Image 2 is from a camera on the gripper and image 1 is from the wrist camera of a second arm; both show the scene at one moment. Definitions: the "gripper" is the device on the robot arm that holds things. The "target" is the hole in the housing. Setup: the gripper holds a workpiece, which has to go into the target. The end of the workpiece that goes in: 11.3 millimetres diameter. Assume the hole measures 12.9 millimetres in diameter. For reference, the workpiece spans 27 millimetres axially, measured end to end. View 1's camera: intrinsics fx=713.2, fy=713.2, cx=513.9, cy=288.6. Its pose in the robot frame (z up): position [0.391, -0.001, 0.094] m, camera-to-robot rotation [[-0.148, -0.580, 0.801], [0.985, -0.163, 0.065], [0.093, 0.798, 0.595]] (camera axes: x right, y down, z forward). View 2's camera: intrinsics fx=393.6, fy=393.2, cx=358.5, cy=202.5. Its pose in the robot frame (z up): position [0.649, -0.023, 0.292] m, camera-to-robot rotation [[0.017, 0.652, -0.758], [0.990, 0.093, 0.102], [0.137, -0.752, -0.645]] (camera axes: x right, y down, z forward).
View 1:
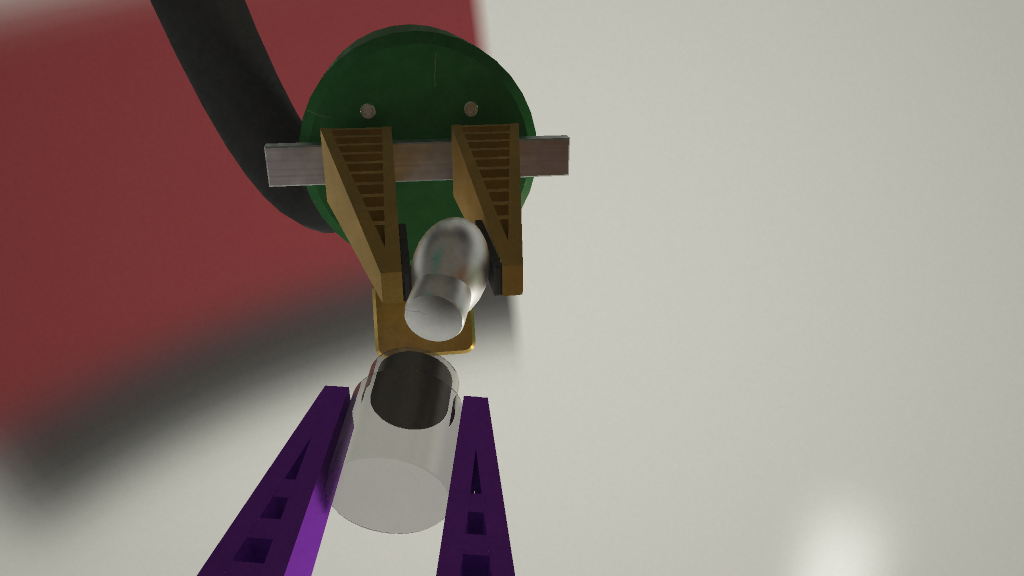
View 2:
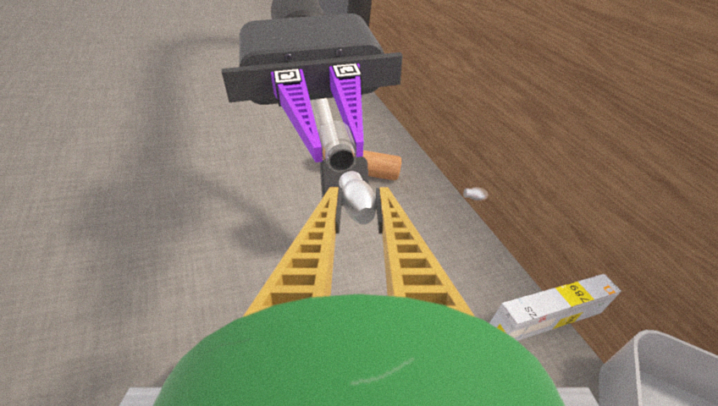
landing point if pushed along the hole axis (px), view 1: (423, 366)
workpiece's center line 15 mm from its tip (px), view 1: (449, 271)
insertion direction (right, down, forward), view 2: [-0.22, -0.67, 0.71]
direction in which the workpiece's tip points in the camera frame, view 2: [-0.28, -0.64, 0.72]
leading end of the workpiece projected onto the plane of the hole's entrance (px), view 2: (344, 165)
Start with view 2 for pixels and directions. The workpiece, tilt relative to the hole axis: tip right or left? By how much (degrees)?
left, 4°
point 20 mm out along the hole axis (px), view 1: (431, 304)
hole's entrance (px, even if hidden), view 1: (414, 378)
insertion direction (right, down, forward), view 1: [-0.05, 0.62, -0.79]
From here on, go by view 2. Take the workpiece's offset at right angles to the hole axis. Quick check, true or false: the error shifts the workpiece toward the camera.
False
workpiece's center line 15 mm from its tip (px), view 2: (358, 199)
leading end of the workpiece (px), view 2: (349, 180)
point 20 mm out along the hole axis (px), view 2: (349, 185)
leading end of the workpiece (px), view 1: (433, 318)
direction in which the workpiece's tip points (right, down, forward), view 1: [-0.12, 0.59, -0.80]
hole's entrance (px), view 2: (341, 160)
